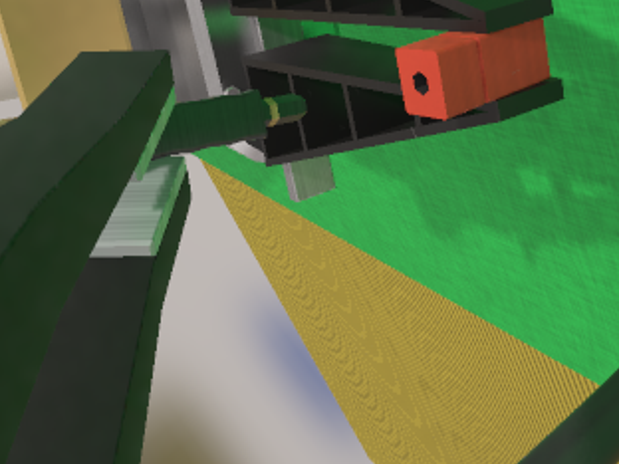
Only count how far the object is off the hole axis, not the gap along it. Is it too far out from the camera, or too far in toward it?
Too far in toward the camera, 3.0 mm.
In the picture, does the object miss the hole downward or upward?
It misses upward in the picture.
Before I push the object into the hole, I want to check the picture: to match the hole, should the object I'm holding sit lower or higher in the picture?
lower
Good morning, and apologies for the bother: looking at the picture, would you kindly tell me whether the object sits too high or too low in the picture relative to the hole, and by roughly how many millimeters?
Too high, by 2.9 mm
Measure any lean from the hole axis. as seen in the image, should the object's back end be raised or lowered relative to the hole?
it should be lowered.
